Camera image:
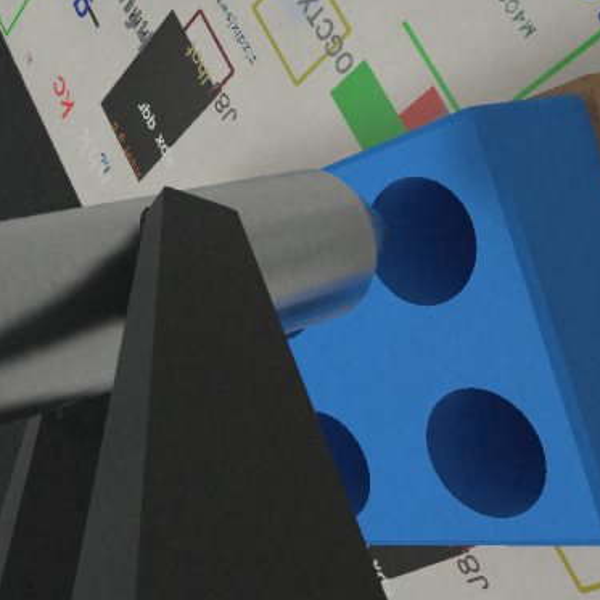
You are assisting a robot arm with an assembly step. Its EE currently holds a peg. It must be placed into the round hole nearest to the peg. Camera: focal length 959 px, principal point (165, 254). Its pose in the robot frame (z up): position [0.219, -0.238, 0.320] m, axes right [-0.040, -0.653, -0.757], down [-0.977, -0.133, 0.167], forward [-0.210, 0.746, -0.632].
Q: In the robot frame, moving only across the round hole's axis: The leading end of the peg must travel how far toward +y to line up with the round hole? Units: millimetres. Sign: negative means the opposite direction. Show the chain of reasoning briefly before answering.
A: Move toward the bottom of the picture ≈ 4.9 mm, along [-0.95, -0.32, 0.00]
Move further from the camera ≈ 11.7 mm, along [-0.32, 0.95, 0.00]
y: 4.9 × -0.32 + 11.7 × 0.95 = 9.5 mm
Answer: 9.5
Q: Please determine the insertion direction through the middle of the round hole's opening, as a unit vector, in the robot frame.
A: [0.00, 0.00, -1.00]
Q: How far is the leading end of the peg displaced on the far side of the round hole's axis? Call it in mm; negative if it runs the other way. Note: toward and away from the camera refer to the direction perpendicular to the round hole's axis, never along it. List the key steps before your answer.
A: Tip at (371, 230), round hole at (418, 241)
Gap along the axis ≈ 29.6 mm
Pushed straight in, it lands at (456, 209)
Its miss has a component of 45.1 px nearer to the camera
Scale that way ≈ 3.85 px/mm
Offset = 45.1 / 3.85 = 11.7 mm
Answer: -11.7
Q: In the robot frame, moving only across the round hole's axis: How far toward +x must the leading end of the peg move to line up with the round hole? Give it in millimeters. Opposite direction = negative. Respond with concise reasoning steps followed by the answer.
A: Move toward the bottom of the picture ≈ 4.9 mm, along [-0.95, -0.32, 0.00]
Move further from the camera ≈ 11.7 mm, along [-0.32, 0.95, 0.00]
x: 4.9 × -0.95 + 11.7 × -0.32 = -8.4 mm
Answer: -8.4
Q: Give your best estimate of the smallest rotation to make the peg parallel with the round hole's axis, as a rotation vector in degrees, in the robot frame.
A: [0, 0, 0]
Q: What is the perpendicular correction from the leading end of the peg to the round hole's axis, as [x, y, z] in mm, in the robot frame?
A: [-8.4, 9.5, 0.0]
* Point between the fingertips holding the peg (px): (135, 278)
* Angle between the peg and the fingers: 58°
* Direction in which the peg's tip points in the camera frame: [0.76, -0.17, 0.63]
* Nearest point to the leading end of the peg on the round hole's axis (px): (333, 264)
